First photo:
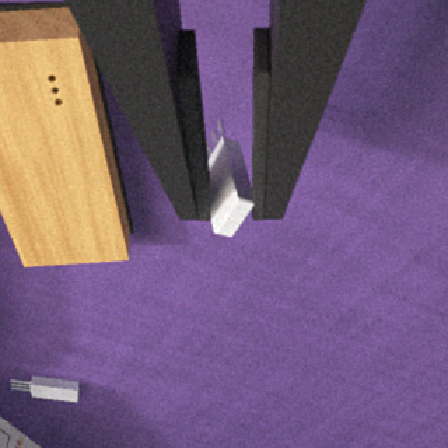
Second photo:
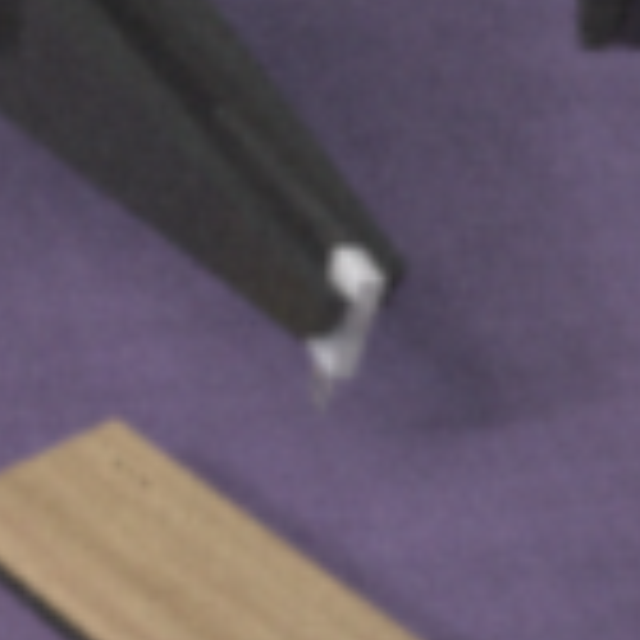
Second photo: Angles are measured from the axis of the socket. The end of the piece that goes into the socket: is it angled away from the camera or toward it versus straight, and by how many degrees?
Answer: Toward the camera, 5°
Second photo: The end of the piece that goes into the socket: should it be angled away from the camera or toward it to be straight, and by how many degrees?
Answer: Away from the camera, 5°
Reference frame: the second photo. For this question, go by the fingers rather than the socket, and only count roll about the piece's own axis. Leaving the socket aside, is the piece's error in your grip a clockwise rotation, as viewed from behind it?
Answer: Yes
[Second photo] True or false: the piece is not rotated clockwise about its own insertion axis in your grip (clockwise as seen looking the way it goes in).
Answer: False
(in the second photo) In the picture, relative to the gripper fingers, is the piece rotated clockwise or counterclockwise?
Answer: It's rotated clockwise.
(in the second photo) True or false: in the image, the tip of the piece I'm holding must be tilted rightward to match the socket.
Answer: True
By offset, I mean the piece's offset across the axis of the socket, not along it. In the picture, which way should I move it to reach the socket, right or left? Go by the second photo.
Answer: left
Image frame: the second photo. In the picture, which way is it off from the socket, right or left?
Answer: right
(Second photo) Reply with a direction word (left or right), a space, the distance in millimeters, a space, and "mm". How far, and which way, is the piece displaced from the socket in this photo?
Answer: right 23.3 mm
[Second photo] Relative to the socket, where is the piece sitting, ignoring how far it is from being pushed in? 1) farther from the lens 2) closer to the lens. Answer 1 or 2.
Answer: 1
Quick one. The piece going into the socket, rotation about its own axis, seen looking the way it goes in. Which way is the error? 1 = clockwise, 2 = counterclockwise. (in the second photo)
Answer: 1
